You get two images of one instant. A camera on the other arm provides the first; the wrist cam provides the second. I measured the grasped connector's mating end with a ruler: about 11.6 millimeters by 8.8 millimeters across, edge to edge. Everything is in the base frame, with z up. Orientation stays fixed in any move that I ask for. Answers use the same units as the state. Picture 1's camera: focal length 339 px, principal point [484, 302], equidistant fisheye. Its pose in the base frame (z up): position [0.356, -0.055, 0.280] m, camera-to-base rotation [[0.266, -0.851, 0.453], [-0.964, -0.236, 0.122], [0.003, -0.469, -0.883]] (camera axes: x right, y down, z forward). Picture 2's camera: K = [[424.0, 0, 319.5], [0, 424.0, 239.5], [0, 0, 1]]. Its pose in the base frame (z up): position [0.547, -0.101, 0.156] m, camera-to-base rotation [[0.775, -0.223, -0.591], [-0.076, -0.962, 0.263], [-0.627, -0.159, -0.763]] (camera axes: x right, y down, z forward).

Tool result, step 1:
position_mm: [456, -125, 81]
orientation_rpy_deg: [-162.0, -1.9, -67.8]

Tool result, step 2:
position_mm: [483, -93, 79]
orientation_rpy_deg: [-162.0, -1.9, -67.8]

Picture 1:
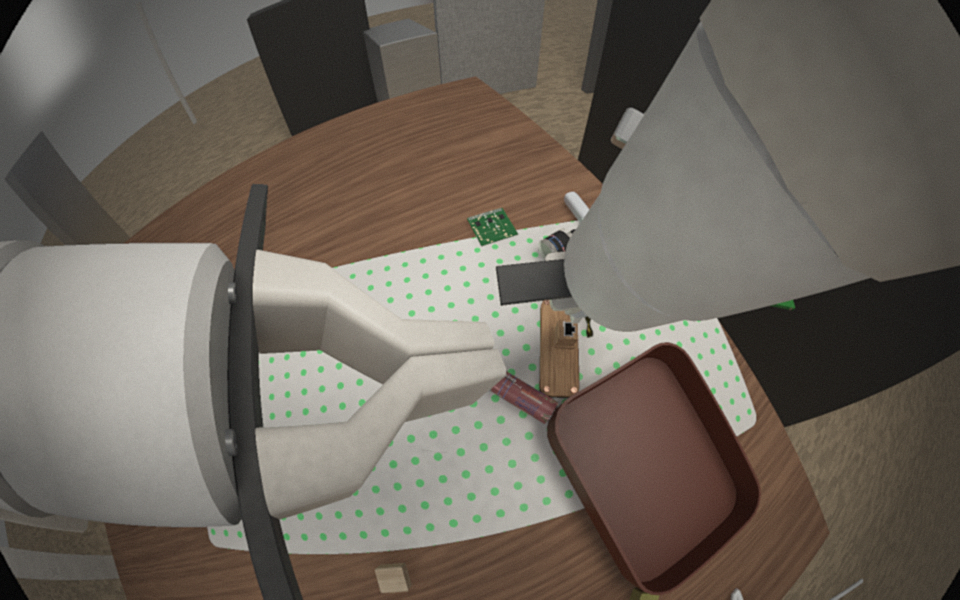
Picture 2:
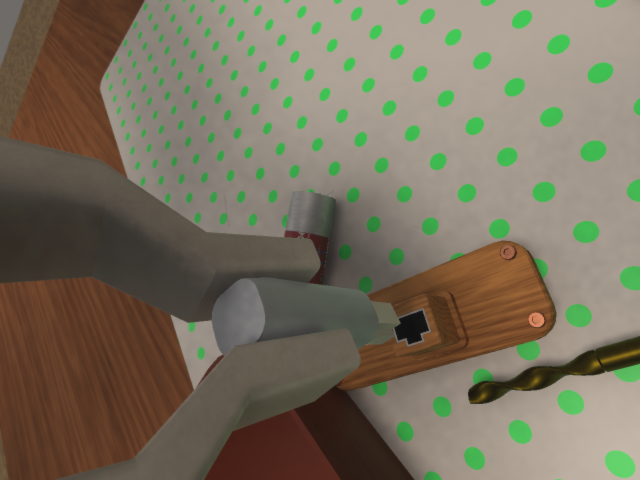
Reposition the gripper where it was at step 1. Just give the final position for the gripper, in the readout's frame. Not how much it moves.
[456, -125, 81]
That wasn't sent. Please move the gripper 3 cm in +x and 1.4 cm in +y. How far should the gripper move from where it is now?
[30, 14, 0]
